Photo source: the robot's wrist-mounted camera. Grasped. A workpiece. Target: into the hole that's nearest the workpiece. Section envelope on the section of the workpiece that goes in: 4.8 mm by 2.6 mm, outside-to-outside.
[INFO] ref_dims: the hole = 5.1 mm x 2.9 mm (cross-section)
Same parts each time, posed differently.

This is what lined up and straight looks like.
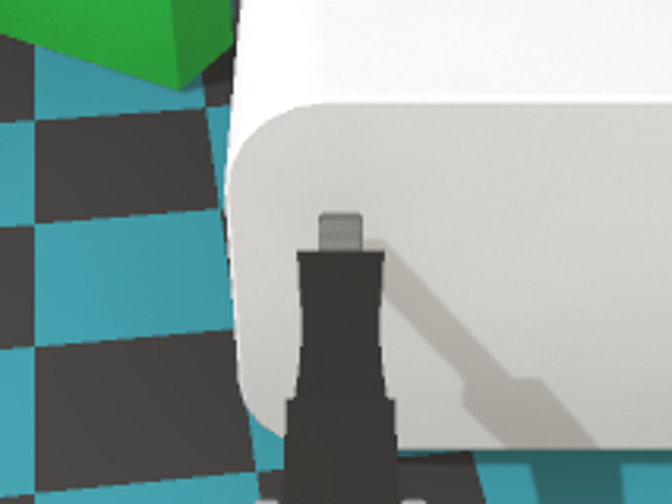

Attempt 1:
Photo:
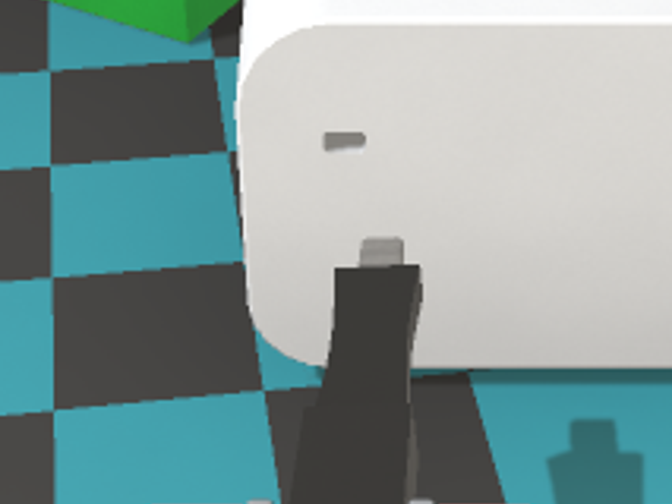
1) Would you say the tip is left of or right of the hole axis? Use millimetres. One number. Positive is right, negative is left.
+4

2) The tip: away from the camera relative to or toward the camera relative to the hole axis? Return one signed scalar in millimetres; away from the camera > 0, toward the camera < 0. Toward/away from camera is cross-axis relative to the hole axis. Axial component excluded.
+2
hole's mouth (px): (344, 142)
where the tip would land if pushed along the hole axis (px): (380, 158)

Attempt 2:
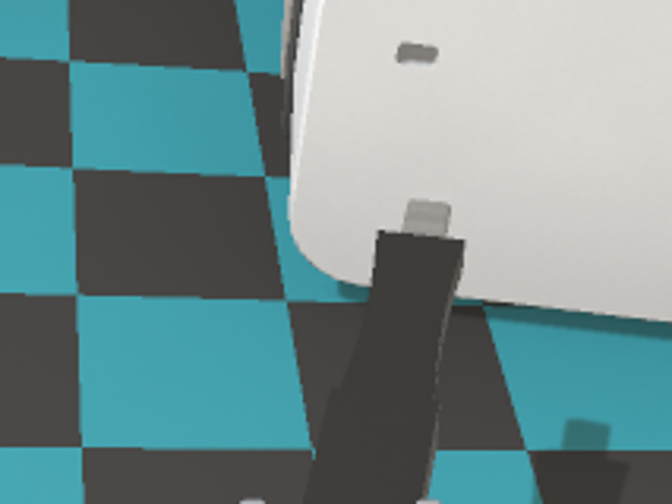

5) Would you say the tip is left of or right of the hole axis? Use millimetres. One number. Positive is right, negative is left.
0

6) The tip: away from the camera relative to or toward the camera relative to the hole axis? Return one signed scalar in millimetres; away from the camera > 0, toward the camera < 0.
+1
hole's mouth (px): (417, 55)
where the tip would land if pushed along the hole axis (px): (419, 64)

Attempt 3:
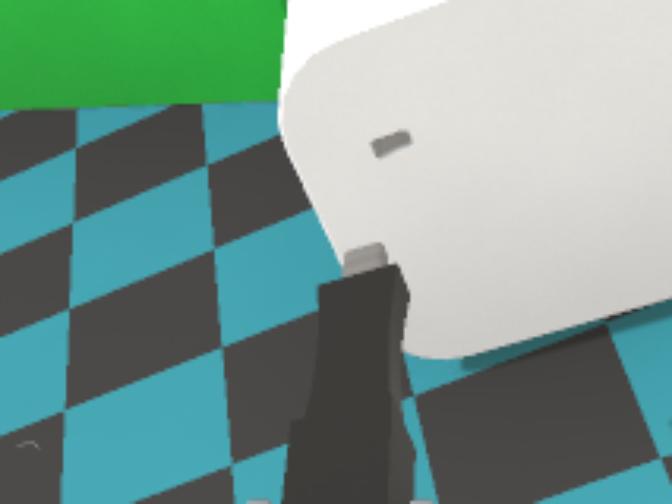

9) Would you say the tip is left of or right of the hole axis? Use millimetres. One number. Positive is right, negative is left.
-3

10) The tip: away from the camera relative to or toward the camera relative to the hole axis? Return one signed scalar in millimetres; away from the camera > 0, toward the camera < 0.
0
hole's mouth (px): (392, 144)
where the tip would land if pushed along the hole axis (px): (367, 141)
